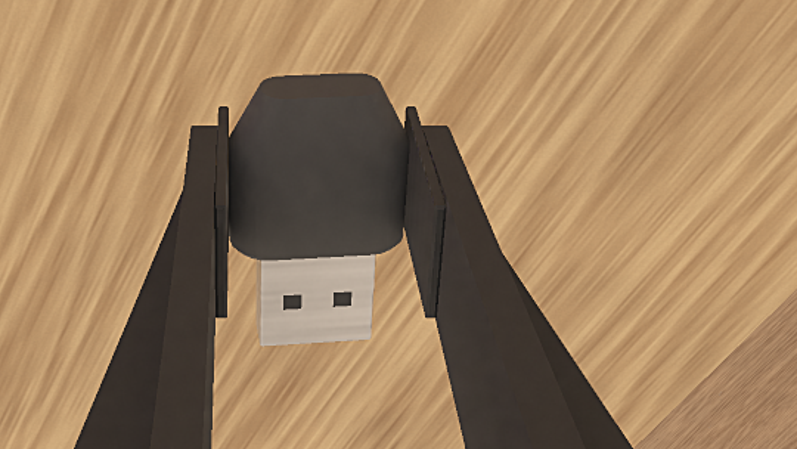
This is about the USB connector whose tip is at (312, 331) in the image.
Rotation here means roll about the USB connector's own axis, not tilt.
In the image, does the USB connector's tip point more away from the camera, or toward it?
away
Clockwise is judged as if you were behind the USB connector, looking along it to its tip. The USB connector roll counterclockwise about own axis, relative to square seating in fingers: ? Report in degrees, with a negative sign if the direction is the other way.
6
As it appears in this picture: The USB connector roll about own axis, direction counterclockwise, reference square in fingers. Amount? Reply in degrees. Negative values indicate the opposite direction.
6
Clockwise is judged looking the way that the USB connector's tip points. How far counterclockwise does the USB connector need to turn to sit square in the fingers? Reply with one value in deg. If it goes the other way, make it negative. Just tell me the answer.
-6
